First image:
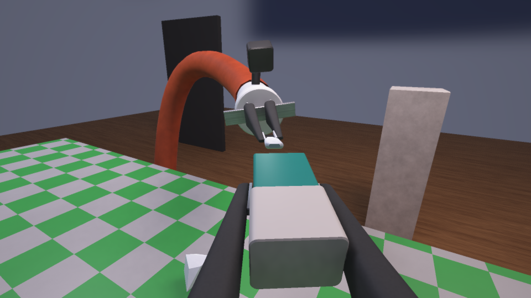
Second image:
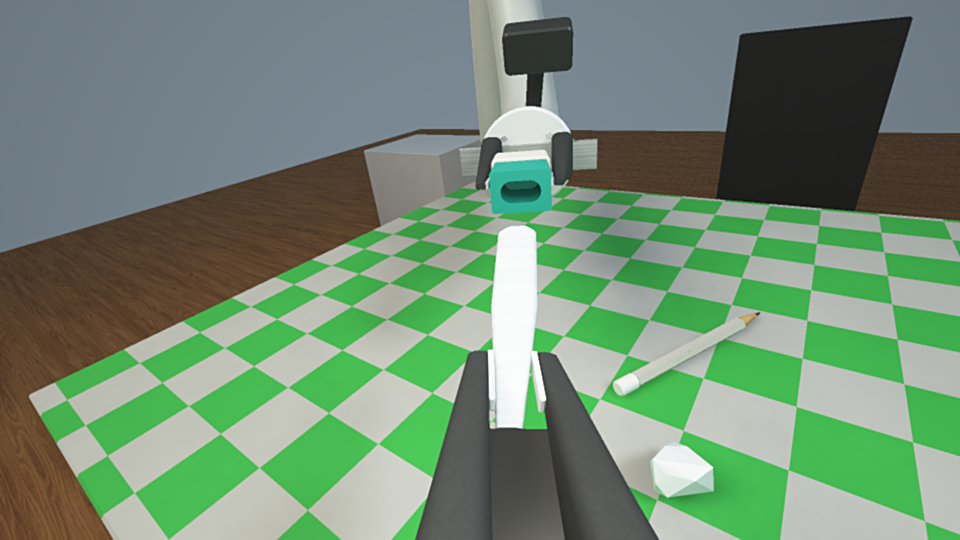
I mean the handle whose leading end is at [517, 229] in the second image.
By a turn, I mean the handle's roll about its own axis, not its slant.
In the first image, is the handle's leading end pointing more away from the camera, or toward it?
toward

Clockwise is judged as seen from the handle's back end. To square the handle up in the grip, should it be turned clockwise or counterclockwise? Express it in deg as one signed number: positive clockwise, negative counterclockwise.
8.5

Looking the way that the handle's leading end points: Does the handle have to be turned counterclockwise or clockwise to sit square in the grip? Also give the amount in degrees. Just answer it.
clockwise, 8.5°

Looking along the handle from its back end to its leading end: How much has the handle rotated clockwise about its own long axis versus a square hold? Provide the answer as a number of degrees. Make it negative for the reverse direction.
-8.5

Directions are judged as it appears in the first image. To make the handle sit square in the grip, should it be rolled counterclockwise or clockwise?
counterclockwise
